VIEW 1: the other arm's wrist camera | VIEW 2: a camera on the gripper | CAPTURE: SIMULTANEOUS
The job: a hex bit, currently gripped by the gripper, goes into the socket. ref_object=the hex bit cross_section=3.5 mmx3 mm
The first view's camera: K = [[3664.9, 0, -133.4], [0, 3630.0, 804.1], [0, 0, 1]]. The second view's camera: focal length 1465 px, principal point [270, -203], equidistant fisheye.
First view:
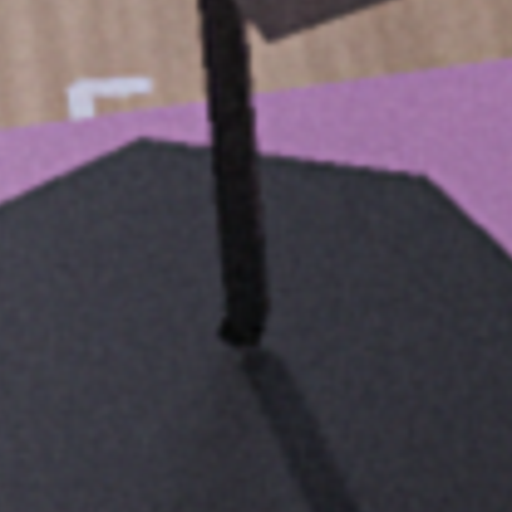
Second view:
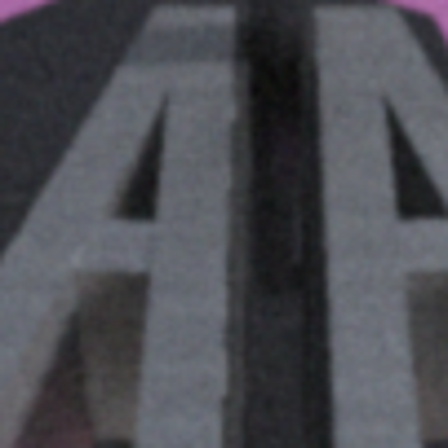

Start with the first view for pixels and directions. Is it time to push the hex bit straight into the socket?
No. Tilt the hex bit's rear end 7.1° right and 3.3° to the near side, pivoting on its tip. Then guide it straight in.
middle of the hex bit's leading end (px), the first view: [248, 317]
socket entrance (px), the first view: [240, 331]
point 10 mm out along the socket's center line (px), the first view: [248, 237]
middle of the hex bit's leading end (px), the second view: [274, 277]
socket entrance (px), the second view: [280, 278]
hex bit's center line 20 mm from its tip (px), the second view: [274, 188]
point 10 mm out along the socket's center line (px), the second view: [269, 250]
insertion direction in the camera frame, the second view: [0.09, 0.53, 0.85]
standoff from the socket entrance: 2 mm
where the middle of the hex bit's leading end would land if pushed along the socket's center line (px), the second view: [276, 282]
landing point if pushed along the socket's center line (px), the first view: [247, 334]

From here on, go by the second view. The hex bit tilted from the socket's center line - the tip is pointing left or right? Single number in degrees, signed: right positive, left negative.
-5.2

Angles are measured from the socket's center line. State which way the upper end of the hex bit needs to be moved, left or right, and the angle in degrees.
Left, 5.2 degrees
